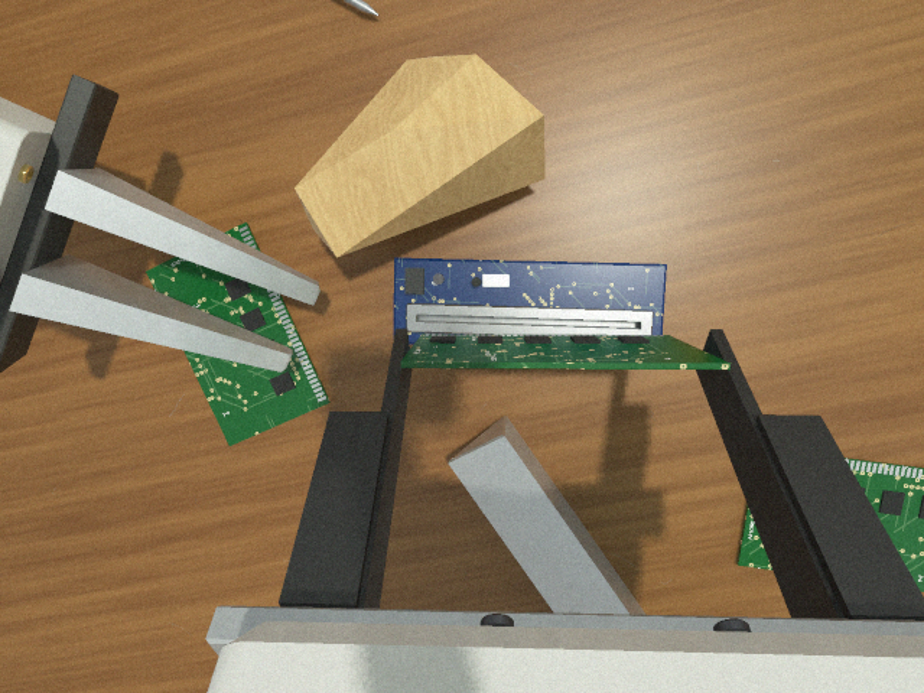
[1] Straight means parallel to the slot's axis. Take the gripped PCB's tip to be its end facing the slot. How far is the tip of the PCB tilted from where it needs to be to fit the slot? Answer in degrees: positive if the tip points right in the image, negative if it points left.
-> -3°
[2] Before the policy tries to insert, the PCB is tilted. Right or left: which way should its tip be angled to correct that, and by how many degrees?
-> Right, 3 degrees
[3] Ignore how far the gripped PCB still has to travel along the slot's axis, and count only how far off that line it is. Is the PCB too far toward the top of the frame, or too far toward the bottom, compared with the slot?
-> Too far toward the bottom
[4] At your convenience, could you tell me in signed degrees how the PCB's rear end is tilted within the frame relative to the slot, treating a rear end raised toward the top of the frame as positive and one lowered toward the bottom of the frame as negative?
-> -3°
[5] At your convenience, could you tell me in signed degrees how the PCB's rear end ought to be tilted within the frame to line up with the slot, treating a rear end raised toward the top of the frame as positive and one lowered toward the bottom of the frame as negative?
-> +3°
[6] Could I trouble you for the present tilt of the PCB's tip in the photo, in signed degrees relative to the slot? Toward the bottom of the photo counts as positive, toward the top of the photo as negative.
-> -3°
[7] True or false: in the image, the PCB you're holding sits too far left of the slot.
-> False
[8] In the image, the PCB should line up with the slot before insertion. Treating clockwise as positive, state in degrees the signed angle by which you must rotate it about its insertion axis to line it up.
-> +2°
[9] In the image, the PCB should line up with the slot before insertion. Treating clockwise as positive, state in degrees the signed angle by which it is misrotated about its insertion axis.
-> -2°
